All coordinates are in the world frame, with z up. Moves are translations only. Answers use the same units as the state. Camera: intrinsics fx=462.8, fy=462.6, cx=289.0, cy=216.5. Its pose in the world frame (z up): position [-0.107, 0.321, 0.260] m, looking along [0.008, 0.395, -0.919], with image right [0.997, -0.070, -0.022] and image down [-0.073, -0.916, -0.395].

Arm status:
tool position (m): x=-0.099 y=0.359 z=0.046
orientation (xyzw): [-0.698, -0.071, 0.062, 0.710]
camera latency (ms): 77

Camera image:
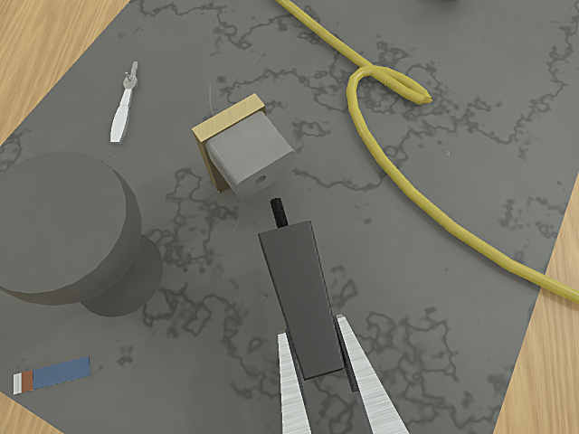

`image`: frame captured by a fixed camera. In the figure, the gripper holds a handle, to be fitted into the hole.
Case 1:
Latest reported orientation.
[-0.698, -0.071, 0.062, 0.710]
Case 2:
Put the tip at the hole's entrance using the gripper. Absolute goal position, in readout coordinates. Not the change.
x=-0.106 y=0.369 z=0.050
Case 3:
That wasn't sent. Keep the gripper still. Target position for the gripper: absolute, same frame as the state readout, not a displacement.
x=-0.099 y=0.359 z=0.046
